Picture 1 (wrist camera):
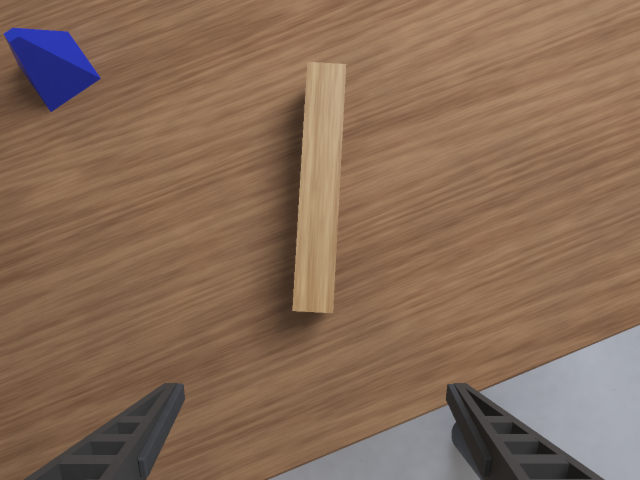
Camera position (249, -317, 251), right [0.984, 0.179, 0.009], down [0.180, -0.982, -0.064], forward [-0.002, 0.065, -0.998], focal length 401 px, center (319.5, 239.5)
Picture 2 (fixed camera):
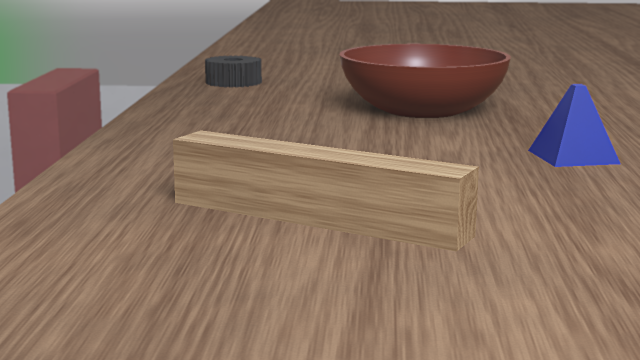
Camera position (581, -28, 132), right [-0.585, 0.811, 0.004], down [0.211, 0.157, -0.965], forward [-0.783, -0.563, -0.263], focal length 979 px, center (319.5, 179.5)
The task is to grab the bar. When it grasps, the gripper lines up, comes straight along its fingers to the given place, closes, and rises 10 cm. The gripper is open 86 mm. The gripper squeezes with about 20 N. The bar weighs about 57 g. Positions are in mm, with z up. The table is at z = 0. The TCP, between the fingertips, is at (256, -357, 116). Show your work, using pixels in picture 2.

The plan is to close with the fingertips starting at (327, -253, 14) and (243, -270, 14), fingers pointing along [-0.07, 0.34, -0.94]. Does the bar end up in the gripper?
Open fingertips: (223, 246) and (321, 188)
Their height above the table: 14 mm
Way in: a finger hits the bar at (305, 150).
Answer: No
